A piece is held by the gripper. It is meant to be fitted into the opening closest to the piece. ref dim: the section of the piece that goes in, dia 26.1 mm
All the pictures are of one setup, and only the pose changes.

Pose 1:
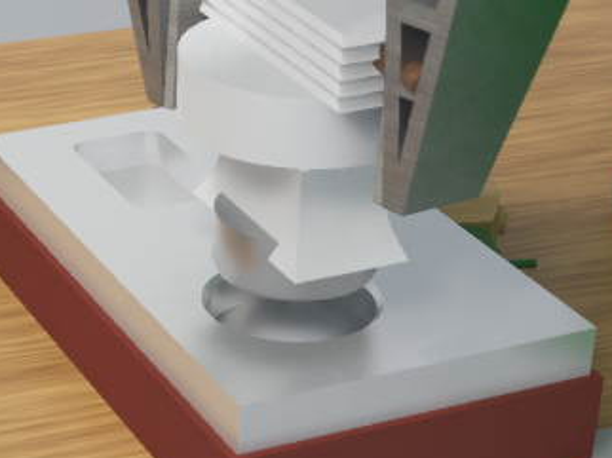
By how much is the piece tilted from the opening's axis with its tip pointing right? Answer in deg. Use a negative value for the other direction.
0
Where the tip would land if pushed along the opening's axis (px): [293, 297]
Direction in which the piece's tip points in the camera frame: [0.01, 0.85, 0.53]

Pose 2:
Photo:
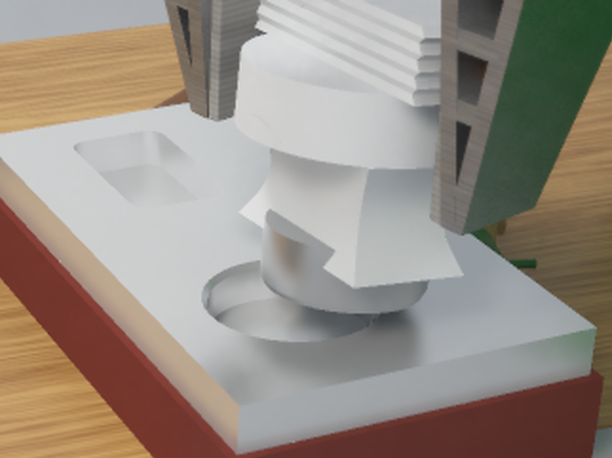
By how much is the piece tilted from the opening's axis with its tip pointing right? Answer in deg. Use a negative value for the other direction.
-3
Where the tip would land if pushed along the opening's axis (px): [340, 308]
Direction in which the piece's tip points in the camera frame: [-0.05, 0.90, 0.43]

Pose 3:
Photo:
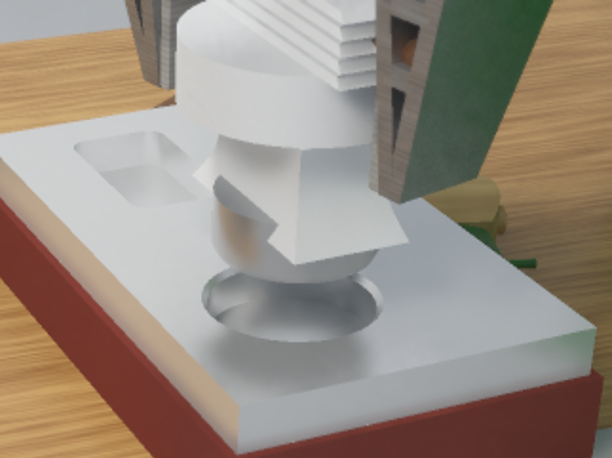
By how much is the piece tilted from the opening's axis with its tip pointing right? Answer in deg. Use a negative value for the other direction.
0
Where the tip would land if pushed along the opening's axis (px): [292, 298]
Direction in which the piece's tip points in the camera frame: [0.01, 0.85, 0.52]

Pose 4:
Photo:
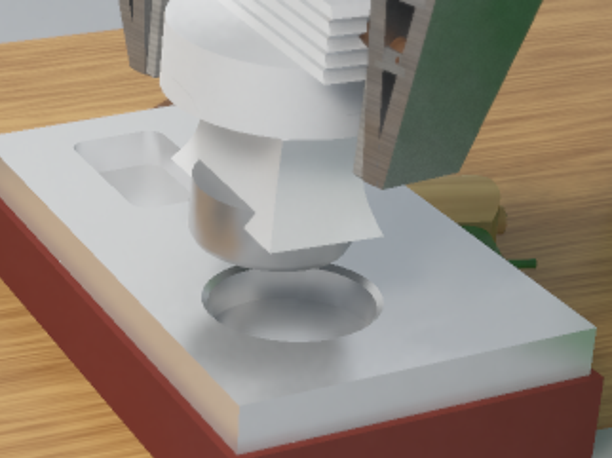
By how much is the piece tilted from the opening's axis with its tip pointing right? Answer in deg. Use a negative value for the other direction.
-3
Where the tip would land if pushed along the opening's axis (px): [266, 287]
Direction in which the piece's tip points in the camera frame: [-0.04, 0.84, 0.54]

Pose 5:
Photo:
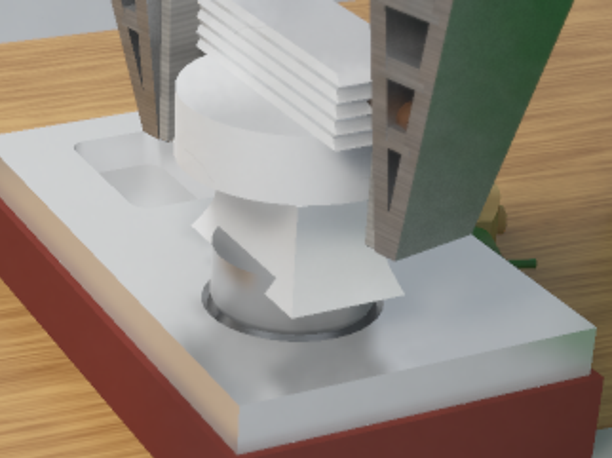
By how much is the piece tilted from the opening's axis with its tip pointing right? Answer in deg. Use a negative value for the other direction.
0
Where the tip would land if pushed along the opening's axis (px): [292, 298]
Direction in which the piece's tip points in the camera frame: [0.02, 0.85, 0.52]

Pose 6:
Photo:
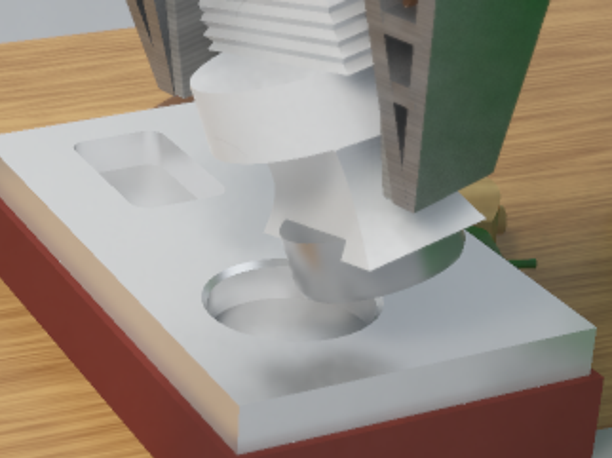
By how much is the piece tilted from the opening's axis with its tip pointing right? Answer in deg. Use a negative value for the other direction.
19
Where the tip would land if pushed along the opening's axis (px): [375, 337]
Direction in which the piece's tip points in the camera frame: [0.32, 0.88, 0.36]

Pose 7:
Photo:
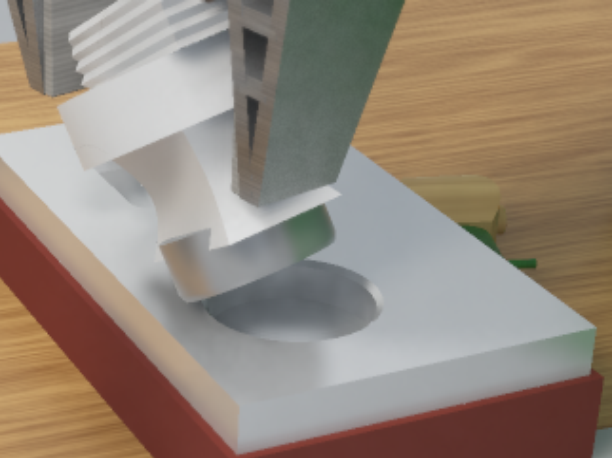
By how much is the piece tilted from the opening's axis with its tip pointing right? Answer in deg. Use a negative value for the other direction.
25
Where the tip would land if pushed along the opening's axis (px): [258, 309]
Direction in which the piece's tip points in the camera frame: [0.39, 0.91, 0.12]

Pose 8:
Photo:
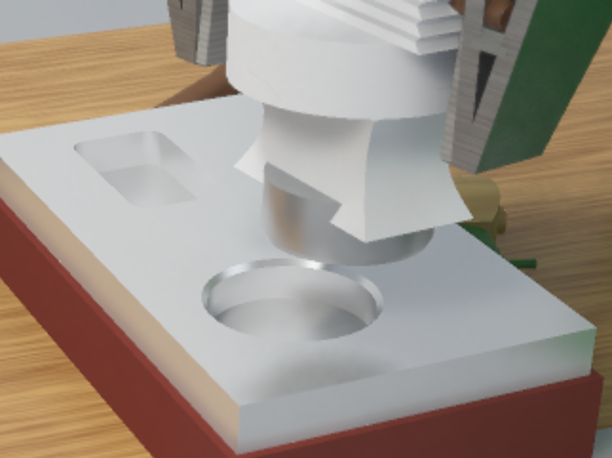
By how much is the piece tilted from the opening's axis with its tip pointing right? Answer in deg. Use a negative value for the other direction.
0
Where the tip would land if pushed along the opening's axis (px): [340, 317]
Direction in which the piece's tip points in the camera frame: [0.01, 0.88, 0.47]
